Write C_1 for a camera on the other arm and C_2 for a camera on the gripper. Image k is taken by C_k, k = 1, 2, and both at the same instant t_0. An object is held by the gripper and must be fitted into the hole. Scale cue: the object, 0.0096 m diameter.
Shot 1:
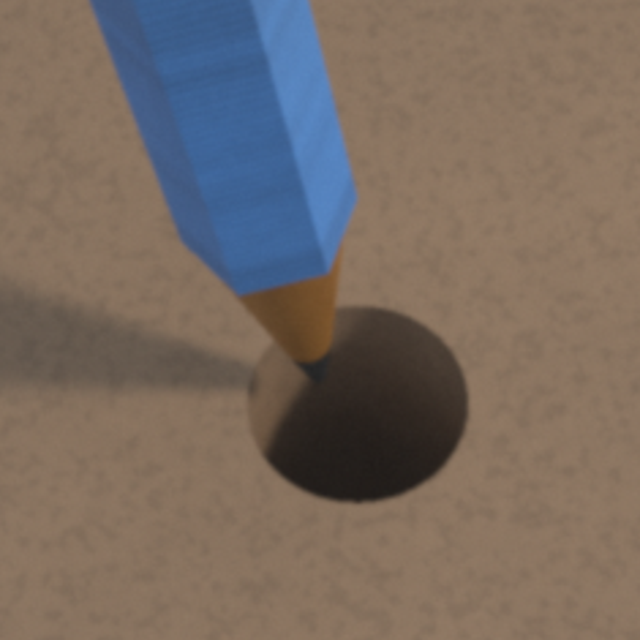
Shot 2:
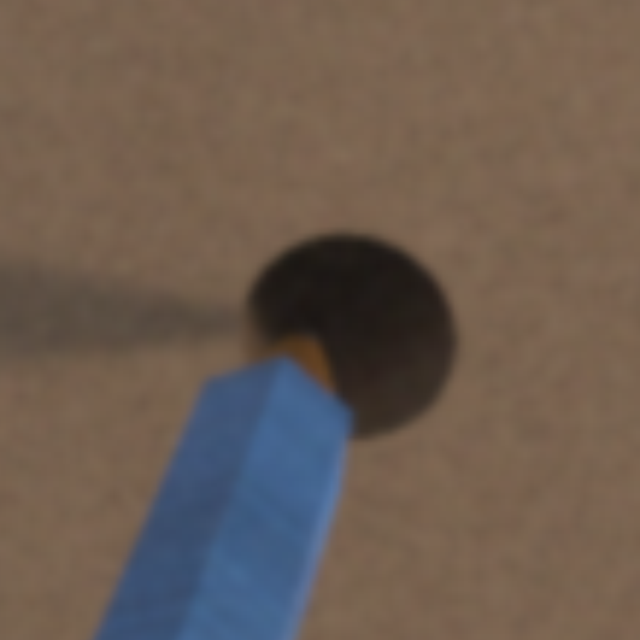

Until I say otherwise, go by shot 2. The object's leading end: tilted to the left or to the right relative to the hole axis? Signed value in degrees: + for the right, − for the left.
7
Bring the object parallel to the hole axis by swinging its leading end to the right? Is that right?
no
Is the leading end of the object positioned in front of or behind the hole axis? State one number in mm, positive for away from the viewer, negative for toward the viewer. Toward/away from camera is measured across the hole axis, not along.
-0.5
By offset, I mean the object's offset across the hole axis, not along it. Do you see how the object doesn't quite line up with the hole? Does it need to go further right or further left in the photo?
It needs to go further right.
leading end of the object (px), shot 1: (318, 376)
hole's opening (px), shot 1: (357, 401)
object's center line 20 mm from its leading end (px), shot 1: (259, 190)
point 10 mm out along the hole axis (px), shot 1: (353, 319)
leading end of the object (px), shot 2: (308, 336)
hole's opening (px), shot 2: (347, 336)
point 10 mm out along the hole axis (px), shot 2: (349, 393)
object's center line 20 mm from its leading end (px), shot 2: (265, 454)
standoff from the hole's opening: 1.6 mm
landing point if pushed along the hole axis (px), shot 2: (308, 327)
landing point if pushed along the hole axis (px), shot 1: (319, 388)
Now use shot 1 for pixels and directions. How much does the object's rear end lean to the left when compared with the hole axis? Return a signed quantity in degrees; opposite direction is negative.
7
